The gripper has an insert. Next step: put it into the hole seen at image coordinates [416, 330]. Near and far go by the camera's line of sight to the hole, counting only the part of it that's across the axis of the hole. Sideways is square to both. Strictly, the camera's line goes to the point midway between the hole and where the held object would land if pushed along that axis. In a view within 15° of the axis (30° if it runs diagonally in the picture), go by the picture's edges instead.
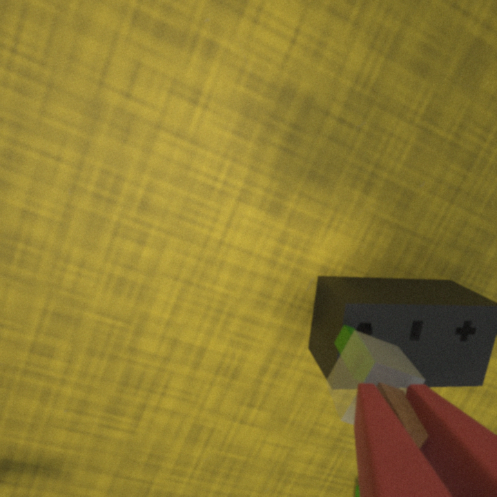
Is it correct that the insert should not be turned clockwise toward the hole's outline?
Yes
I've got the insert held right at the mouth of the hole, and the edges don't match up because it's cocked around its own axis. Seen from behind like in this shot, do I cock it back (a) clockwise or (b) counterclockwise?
b
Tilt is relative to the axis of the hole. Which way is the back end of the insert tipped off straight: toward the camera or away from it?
The back end is tipped toward the camera.
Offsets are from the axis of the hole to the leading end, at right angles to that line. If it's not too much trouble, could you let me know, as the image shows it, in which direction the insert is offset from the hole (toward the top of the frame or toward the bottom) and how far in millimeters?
Toward the bottom of the frame, 21.2 mm
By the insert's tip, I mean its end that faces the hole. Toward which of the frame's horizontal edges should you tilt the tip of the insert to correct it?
Toward the bottom edge
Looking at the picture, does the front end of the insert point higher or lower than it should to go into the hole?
higher
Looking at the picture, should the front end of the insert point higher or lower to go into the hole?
lower
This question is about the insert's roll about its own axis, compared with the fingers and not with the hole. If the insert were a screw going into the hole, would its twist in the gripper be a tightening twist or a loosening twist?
It would be a tightening twist of 21 degrees.
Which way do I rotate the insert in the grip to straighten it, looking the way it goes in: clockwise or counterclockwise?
counterclockwise
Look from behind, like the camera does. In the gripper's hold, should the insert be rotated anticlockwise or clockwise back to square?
It should be rotated anticlockwise by 21 degrees.
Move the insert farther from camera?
Yes
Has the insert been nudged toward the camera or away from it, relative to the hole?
Toward it
